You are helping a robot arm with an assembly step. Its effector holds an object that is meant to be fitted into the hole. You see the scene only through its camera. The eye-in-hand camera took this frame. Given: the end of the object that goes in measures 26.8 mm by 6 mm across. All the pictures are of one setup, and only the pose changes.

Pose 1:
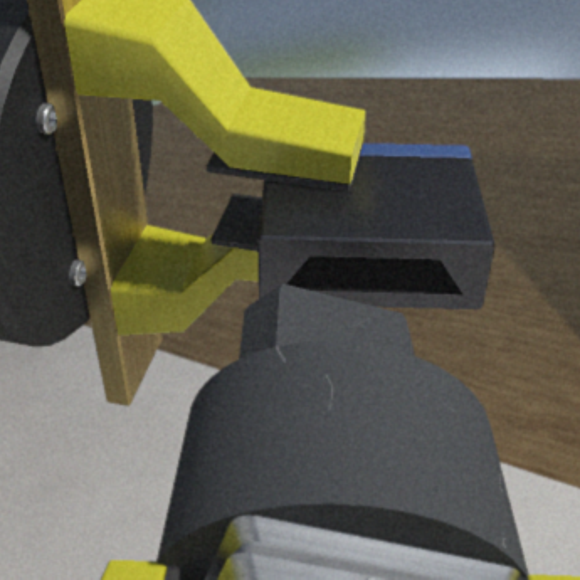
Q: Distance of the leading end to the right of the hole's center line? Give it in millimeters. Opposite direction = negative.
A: -6
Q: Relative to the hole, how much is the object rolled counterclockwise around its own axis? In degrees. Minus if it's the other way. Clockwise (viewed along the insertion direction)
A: -17
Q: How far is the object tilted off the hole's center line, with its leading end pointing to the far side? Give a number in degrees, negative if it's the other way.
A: 0

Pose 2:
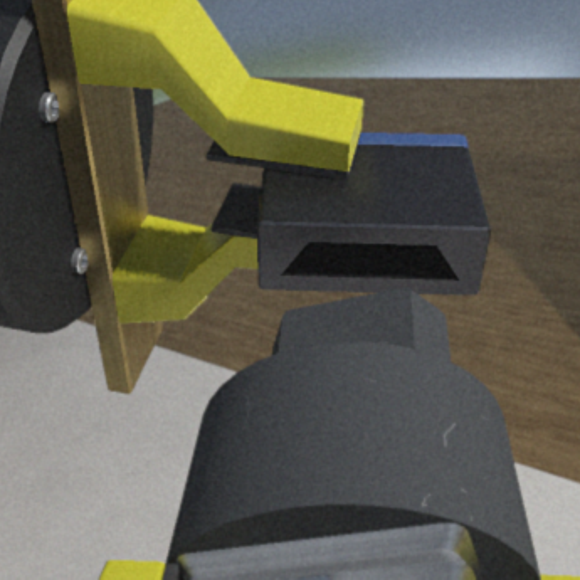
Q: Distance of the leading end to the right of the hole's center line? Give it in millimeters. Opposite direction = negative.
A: -3
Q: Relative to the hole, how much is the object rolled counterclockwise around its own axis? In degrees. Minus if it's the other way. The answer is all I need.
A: 19

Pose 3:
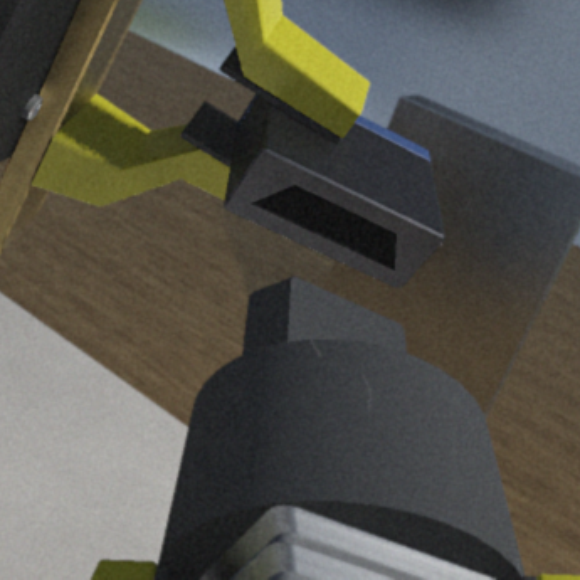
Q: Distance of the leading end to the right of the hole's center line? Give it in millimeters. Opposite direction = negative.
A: 0
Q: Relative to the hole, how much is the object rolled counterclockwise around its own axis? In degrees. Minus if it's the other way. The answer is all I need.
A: 0
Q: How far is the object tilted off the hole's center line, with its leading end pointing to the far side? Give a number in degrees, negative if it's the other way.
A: 0

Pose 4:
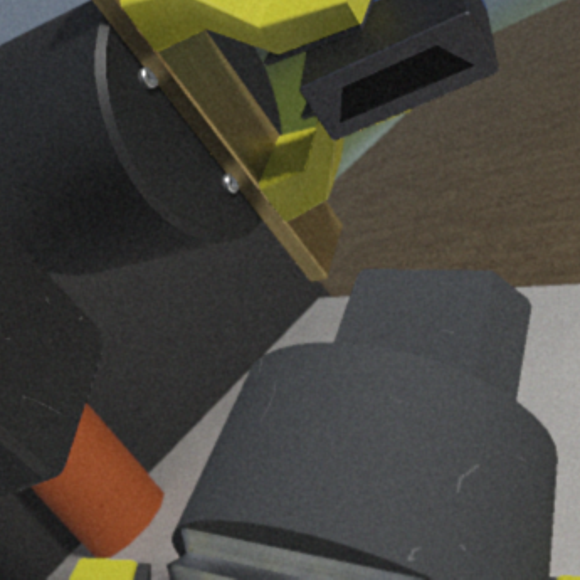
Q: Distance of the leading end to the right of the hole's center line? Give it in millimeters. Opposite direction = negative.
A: 5
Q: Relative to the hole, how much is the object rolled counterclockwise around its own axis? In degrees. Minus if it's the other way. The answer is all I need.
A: -10
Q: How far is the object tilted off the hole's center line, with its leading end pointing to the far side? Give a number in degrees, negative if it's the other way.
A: -8

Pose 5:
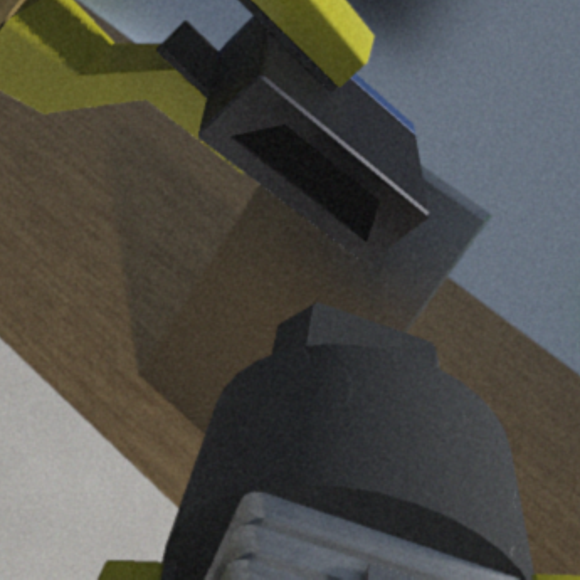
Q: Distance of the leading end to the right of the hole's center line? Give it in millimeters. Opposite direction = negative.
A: 7
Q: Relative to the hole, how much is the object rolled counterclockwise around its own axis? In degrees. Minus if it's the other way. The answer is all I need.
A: 25
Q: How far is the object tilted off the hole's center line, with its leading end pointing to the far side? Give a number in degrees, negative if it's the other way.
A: 6

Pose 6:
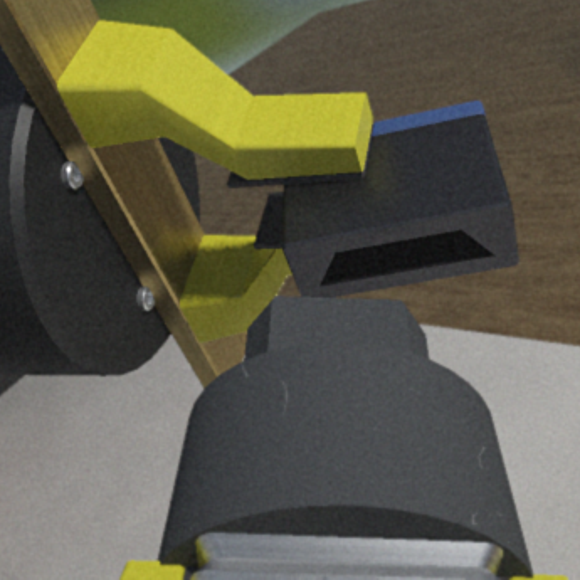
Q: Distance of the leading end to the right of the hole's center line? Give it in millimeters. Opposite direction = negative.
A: -11
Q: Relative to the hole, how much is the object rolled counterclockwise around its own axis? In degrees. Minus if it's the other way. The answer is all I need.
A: -16
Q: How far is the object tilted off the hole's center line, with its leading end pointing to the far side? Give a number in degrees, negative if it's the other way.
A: 5

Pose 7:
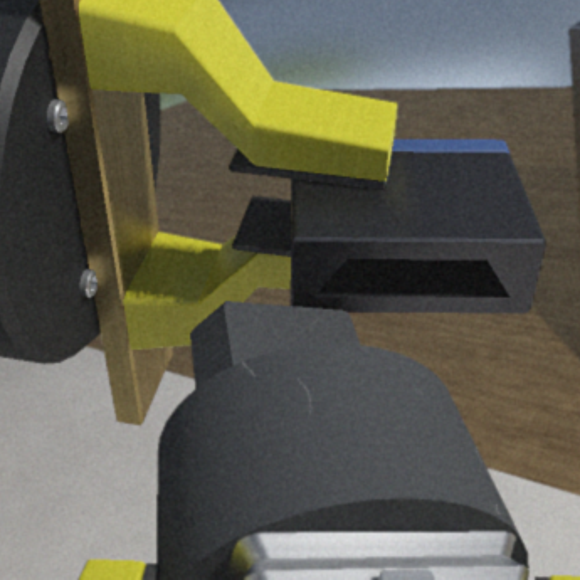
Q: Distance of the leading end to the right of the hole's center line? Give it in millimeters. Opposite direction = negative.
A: -20
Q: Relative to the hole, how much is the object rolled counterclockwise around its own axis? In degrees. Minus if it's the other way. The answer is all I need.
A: -15
